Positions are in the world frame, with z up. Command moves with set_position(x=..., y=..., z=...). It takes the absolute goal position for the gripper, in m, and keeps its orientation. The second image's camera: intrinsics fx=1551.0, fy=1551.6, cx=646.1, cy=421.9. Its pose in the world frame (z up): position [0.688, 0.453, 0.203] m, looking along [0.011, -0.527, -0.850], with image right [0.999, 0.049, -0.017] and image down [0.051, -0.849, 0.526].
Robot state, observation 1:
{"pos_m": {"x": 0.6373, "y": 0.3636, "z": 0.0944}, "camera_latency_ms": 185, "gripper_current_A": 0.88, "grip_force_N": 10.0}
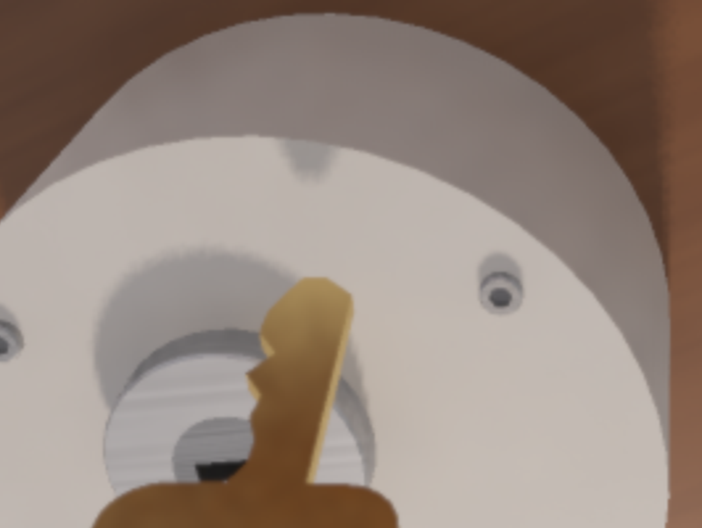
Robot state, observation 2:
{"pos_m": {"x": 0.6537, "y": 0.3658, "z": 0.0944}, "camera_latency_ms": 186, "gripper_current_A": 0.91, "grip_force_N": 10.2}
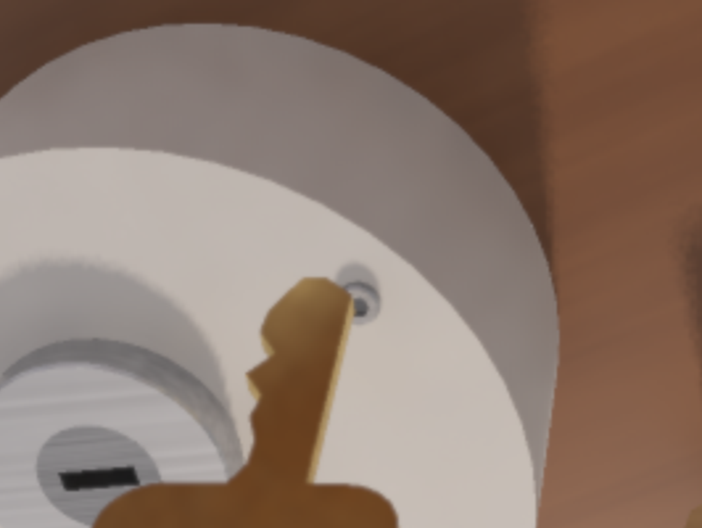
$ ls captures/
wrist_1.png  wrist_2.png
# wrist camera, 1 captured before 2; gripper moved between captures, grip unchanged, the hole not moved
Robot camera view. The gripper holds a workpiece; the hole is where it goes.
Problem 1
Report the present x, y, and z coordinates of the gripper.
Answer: {"x": 0.6537, "y": 0.3658, "z": 0.0944}

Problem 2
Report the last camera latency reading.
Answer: 186 ms

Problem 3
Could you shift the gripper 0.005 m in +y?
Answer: set_position(x=0.6537, y=0.3708, z=0.0944)
